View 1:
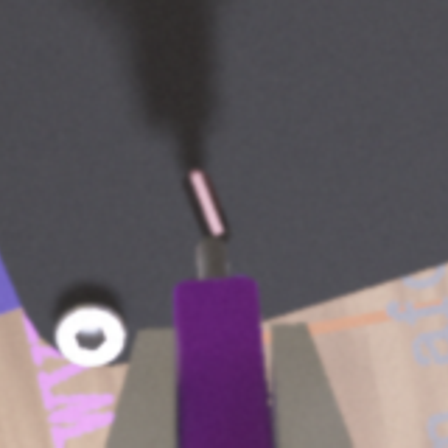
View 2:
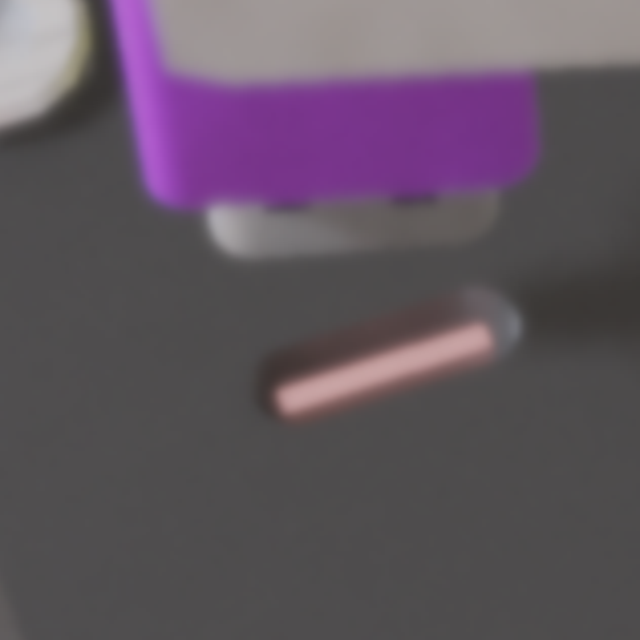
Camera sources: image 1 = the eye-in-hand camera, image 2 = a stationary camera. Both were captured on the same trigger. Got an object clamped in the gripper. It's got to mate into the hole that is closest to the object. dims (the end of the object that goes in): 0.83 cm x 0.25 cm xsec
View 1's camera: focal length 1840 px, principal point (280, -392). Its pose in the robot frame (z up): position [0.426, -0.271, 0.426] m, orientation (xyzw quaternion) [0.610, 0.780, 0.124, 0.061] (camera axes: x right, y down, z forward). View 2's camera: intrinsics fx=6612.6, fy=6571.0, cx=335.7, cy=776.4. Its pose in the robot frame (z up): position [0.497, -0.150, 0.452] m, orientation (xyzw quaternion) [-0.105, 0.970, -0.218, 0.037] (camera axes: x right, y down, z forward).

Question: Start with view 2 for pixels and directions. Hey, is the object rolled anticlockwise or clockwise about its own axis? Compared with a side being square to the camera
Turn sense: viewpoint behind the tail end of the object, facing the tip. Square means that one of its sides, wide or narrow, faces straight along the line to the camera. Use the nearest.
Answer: Clockwise
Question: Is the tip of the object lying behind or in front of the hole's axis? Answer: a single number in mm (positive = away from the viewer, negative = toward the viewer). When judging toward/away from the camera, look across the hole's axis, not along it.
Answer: -0.3
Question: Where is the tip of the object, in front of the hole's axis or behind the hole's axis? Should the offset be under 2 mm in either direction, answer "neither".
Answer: neither
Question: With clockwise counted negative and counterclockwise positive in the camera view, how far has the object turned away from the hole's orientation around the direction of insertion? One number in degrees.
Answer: -17°
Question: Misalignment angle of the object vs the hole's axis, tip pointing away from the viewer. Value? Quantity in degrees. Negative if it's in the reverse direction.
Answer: 2
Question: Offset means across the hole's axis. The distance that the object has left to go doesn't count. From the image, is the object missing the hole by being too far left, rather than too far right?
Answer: Yes
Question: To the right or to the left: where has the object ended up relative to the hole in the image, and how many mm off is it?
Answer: To the left, 0.7 mm
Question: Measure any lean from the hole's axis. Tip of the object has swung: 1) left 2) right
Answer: 2
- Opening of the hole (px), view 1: (207, 208)
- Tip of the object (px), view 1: (212, 274)
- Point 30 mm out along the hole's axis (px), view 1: (213, 436)
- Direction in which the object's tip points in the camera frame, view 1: [-0.08, -0.30, 0.95]
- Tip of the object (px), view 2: (354, 216)
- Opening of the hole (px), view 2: (384, 355)
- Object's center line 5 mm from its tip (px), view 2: (344, 132)
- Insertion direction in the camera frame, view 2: [0.03, 0.43, 0.90]
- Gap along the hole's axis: 8.9 mm
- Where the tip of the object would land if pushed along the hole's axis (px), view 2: (361, 365)
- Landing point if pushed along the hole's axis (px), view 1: (210, 215)
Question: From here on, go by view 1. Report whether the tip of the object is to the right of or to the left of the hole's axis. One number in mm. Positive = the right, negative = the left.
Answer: 0.3
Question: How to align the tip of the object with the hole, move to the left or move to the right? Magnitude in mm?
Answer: Left, 0.3 mm
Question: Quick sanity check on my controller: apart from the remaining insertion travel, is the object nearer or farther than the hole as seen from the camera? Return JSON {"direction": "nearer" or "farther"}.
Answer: {"direction": "farther"}
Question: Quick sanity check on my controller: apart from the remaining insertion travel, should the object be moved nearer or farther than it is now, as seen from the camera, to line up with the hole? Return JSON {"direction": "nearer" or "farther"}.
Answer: {"direction": "nearer"}
